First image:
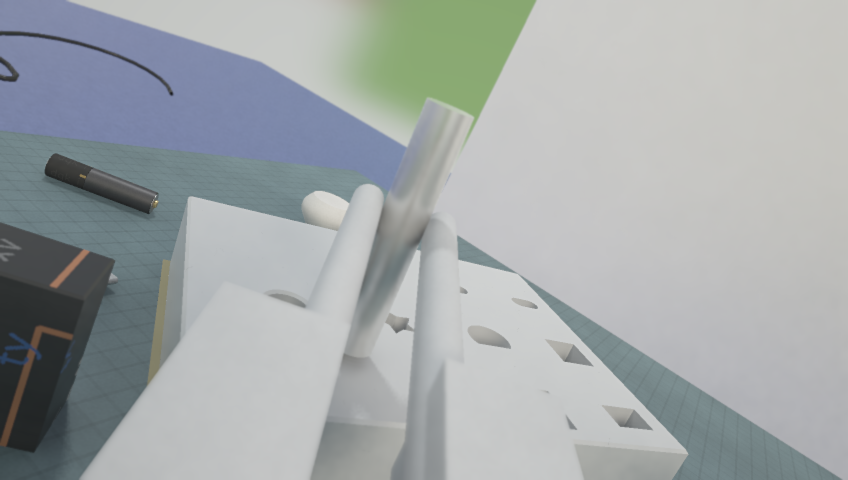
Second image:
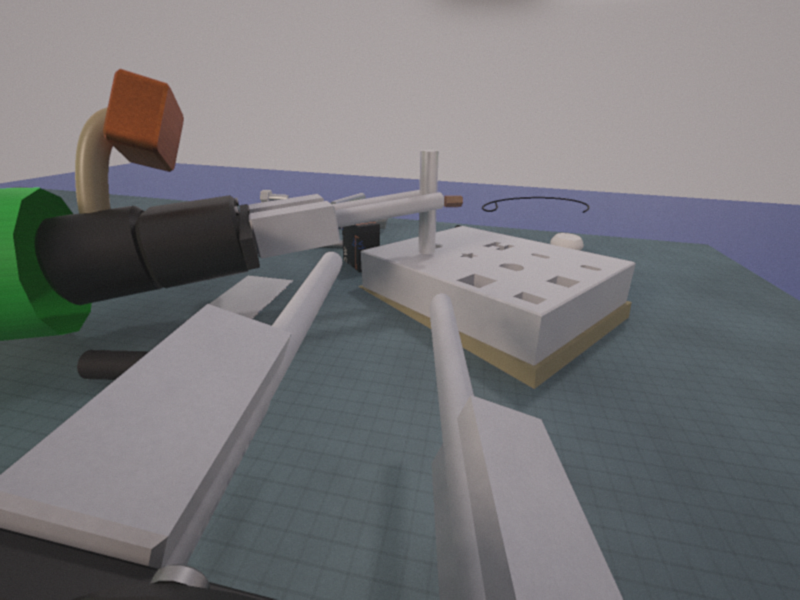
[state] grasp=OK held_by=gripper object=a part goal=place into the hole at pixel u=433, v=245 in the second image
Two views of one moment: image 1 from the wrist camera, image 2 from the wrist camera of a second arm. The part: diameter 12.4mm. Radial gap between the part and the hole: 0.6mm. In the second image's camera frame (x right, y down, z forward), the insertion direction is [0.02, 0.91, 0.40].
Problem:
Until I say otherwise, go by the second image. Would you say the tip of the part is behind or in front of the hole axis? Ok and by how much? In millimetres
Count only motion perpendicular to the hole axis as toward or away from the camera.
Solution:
in front, 25.9 mm

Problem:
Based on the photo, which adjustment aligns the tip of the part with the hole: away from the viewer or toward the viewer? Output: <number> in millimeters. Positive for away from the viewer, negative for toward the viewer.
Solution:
25.9

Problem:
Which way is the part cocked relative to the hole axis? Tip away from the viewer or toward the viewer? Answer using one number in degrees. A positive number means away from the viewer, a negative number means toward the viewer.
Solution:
1

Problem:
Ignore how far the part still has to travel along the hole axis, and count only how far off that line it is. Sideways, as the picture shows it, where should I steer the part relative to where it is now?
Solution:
Further right

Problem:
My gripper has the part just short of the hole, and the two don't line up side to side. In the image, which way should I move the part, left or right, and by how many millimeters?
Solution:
Right, 5.2 mm
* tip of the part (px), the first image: (351, 344)
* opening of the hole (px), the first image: (287, 303)
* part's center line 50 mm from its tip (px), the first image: (419, 180)
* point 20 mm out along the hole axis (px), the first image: (308, 244)
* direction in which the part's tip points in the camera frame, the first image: [-0.38, 0.88, 0.29]
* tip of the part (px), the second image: (426, 251)
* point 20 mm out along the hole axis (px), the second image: (434, 220)
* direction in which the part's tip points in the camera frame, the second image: [0.00, 0.91, 0.42]
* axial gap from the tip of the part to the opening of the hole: 2.9 mm
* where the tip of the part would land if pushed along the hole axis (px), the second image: (426, 255)
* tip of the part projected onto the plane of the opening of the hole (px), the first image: (347, 352)

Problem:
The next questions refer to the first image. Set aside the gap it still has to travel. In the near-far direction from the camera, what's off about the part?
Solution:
It's too near the camera.
